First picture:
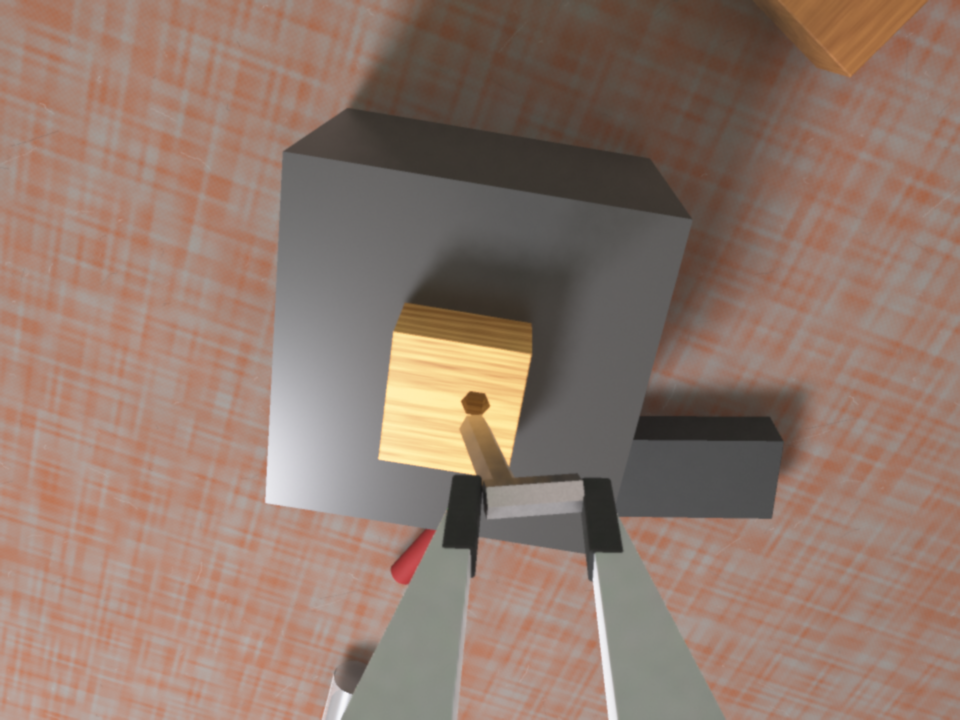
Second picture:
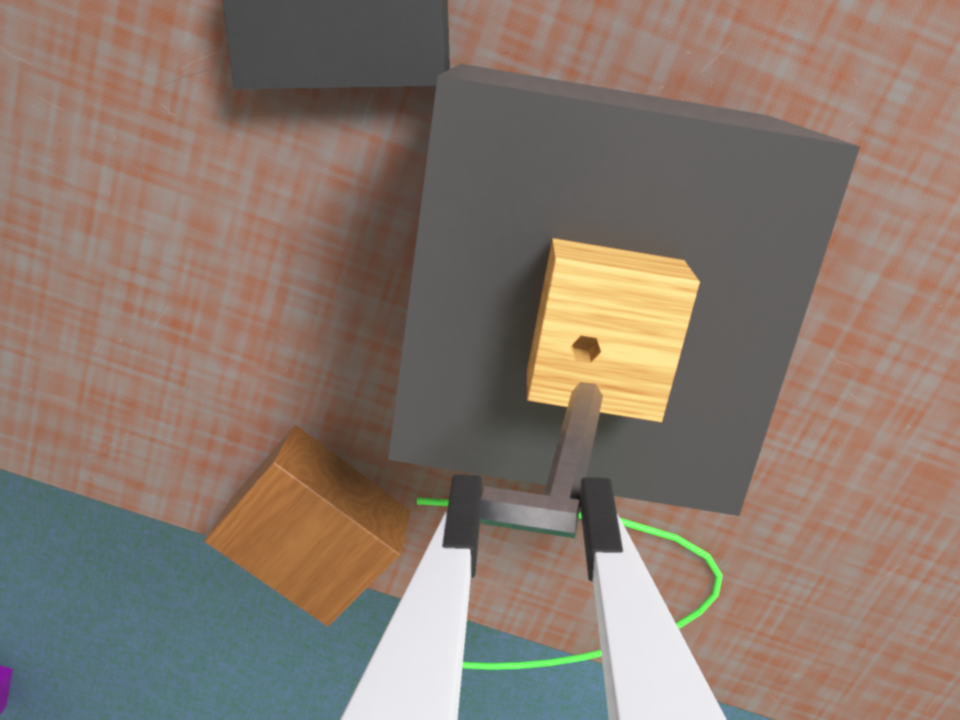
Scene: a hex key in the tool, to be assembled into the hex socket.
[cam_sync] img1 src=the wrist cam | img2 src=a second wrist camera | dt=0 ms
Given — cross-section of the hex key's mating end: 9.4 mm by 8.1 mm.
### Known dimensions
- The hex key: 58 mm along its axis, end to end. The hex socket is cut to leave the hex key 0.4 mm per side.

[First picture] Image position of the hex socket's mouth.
(475, 403)
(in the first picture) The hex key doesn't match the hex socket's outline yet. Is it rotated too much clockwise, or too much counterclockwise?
It's rotated too much counterclockwise.
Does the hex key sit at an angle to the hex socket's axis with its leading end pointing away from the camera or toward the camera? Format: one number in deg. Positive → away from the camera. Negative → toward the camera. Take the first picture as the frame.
+12.1
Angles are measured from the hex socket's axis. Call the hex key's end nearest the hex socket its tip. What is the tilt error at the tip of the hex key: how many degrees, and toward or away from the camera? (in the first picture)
12.1° away from the camera
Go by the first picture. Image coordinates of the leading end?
(474, 427)
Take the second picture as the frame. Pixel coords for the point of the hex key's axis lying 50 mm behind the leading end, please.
(559, 508)
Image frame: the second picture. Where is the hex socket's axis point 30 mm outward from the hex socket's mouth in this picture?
(593, 387)
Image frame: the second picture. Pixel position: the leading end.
(587, 392)
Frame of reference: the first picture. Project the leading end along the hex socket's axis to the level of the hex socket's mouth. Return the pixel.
(478, 391)
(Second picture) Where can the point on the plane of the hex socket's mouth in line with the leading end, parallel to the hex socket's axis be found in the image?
(581, 362)
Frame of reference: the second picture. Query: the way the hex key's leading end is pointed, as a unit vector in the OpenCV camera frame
[0.24, -0.53, 0.81]
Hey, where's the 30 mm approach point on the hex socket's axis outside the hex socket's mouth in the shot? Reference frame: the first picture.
(469, 450)
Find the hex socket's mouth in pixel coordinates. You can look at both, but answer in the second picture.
(585, 349)
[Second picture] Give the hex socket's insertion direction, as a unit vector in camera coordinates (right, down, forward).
[0.05, -0.37, 0.93]
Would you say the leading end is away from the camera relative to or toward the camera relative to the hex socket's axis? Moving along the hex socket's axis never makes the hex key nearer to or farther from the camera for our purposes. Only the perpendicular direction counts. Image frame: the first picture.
toward
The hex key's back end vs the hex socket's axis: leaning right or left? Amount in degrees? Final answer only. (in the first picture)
right, 10.1°
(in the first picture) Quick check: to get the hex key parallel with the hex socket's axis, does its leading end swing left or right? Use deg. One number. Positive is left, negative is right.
-10.1
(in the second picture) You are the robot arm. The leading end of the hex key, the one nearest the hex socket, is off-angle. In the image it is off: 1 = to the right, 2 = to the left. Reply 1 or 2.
1
